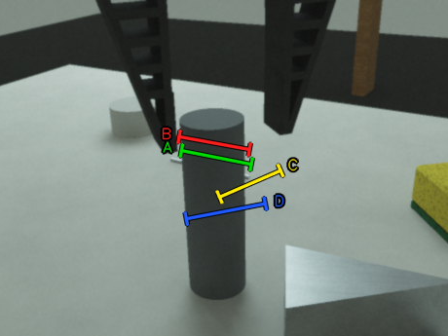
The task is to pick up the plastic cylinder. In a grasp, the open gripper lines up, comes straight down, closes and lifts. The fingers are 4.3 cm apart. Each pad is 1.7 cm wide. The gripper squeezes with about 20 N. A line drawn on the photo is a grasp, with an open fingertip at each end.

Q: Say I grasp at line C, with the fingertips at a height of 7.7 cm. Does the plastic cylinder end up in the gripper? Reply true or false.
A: false
